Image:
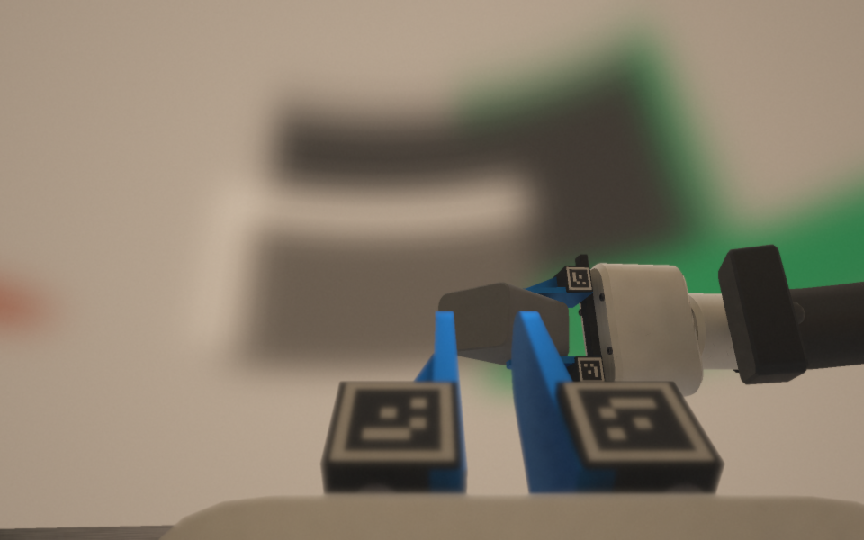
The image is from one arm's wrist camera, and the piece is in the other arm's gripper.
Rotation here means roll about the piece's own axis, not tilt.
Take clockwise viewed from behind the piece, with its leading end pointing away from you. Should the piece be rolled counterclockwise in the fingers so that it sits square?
no
